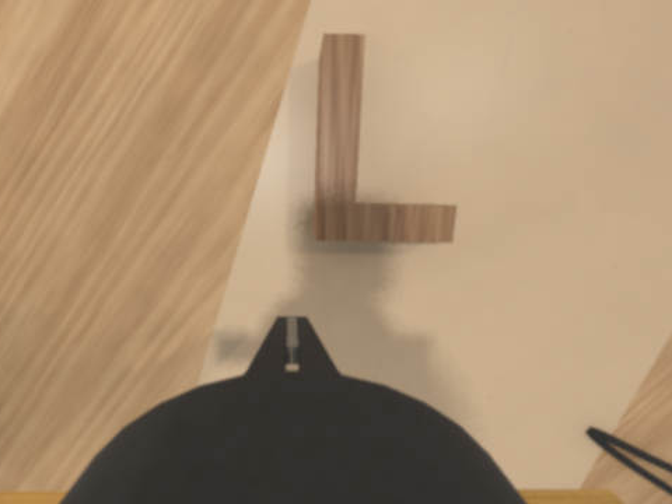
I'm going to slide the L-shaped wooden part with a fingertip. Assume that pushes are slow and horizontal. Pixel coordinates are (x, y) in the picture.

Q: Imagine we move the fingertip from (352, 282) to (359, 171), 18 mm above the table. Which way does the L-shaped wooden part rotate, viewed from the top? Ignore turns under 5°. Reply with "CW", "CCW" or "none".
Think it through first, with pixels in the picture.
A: In the picture, it goes mostly up.
The center of mass is at (357, 174).
The push's line passes through the center of mass.
Pushing up, through the center of mass, slides it with almost no turn.
Answer: none
